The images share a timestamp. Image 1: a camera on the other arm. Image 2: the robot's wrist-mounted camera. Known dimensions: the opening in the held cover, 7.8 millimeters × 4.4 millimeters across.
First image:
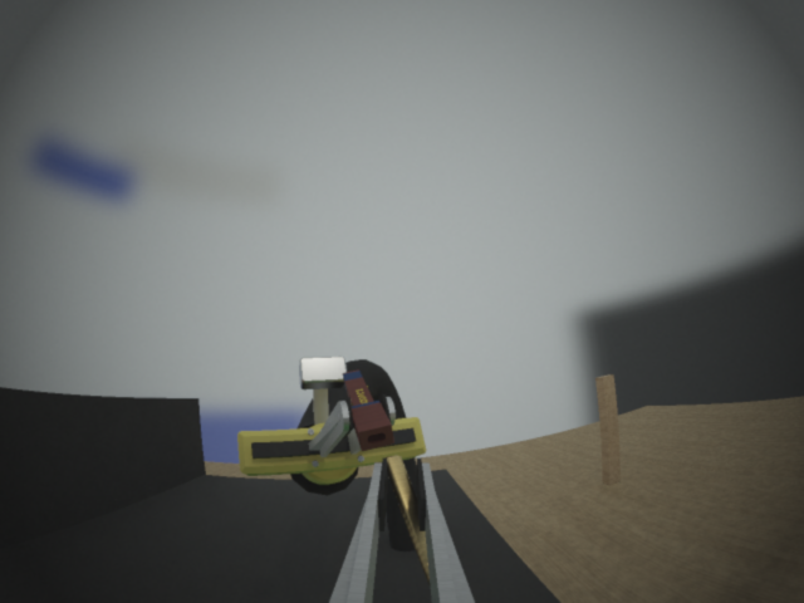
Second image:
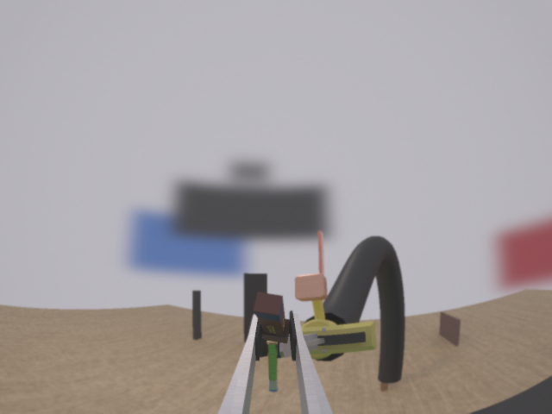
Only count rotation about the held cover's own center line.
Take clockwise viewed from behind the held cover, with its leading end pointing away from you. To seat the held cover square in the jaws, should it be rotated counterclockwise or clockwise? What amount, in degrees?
10.5 deg counterclockwise
